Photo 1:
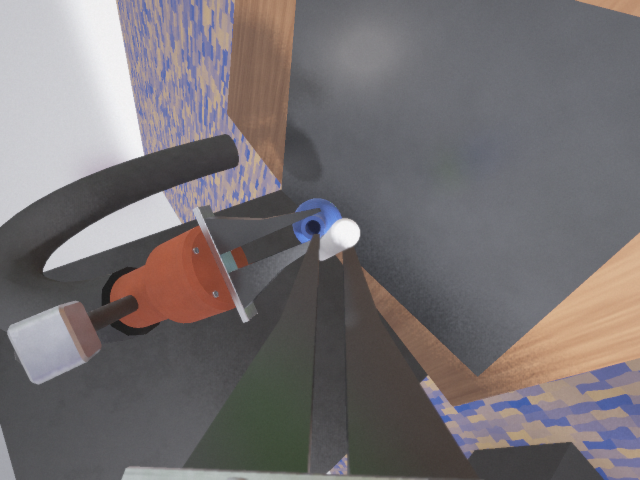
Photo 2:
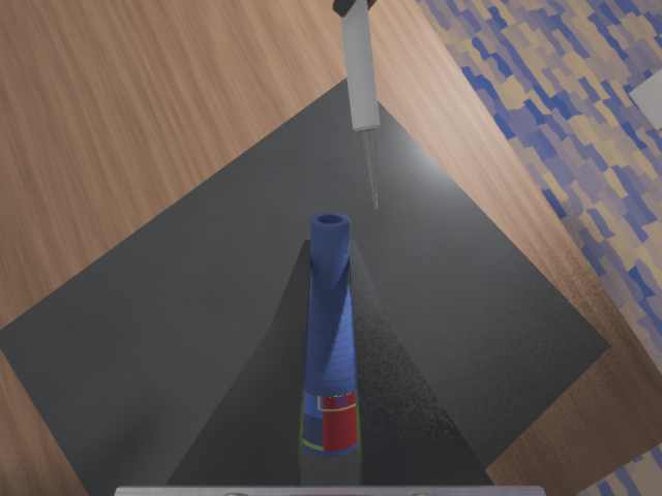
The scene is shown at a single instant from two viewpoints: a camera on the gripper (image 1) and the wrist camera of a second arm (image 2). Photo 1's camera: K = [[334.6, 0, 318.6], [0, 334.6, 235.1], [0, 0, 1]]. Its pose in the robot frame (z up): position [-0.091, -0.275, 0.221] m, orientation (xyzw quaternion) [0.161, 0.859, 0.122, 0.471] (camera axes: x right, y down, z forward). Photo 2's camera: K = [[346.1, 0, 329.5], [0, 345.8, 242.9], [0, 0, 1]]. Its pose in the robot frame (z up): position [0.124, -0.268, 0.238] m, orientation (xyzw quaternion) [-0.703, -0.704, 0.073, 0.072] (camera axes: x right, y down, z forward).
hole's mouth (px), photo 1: (312, 227)
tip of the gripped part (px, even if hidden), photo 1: (316, 255)
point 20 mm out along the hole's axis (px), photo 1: (310, 229)
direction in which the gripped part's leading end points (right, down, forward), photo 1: [-0.10, 0.13, 0.99]
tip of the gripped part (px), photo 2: (375, 209)
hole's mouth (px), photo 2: (330, 219)
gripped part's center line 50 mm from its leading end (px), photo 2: (358, 60)
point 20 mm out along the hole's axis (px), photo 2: (330, 166)
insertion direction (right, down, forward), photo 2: [0.00, 0.92, 0.40]
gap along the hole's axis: 5.3 mm
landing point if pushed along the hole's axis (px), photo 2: (375, 222)
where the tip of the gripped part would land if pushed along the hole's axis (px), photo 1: (317, 254)
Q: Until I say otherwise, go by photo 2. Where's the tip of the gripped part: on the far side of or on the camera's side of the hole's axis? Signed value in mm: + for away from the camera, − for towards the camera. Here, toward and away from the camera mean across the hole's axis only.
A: -3.0
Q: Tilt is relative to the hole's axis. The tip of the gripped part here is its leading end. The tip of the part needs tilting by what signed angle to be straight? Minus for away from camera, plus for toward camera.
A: -11.3°
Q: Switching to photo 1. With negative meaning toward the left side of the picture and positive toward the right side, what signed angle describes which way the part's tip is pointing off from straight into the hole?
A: -7.6°
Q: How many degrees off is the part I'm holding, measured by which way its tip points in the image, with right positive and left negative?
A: -7.6°
